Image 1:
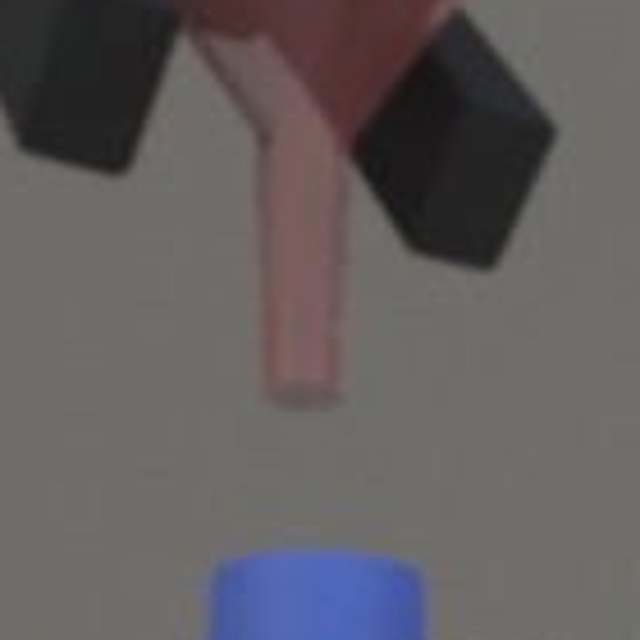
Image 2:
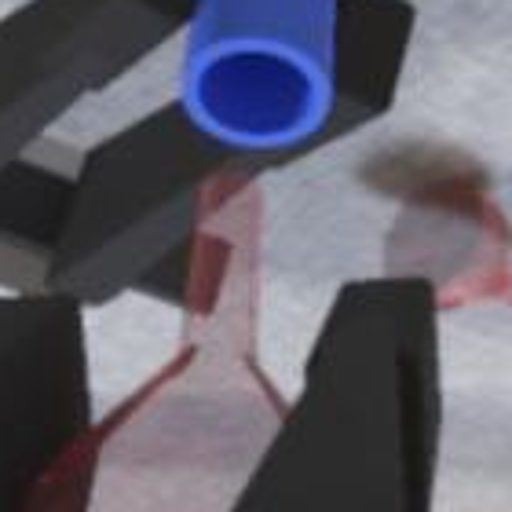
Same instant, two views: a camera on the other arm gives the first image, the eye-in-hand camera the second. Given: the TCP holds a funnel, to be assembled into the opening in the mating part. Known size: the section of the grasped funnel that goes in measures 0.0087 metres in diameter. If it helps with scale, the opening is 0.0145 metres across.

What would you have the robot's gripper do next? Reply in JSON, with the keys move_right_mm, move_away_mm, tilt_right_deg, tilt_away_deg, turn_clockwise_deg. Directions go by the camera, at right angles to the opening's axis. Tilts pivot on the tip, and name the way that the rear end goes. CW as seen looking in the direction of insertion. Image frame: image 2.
{"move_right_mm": 1.6, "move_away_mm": 0.0, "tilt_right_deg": 0, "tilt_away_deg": 0, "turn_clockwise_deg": 0}
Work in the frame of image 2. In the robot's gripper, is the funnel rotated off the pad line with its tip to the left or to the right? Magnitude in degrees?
0 deg
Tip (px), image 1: [301, 396]
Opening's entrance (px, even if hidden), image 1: [318, 581]
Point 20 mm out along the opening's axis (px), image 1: [319, 368]
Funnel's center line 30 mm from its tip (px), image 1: [303, 91]
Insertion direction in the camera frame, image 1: [0.04, 0.97, -0.24]
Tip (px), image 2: [233, 192]
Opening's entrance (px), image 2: [255, 94]
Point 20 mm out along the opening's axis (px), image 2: [245, 212]
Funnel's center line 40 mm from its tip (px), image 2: [205, 475]
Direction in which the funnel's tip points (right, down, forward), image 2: [-0.03, -0.77, 0.64]
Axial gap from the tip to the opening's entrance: 17.0 mm
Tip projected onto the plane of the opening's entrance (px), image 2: [243, 92]
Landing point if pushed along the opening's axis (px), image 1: [300, 580]
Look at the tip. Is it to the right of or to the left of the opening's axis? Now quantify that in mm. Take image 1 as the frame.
Left, 1.5 mm
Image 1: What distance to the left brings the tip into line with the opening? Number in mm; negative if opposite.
-1.5
